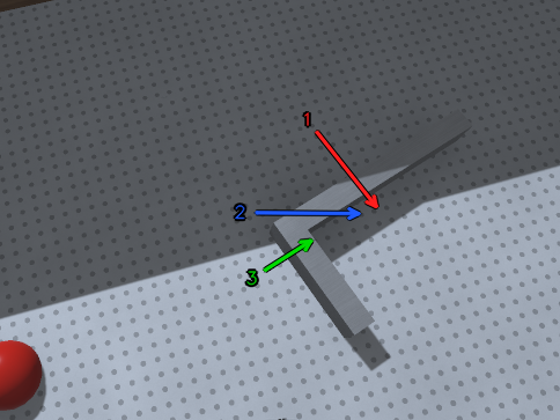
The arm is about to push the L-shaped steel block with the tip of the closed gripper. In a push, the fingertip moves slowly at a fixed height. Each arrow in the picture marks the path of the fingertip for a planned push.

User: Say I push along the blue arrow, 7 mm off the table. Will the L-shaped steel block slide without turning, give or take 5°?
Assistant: No.
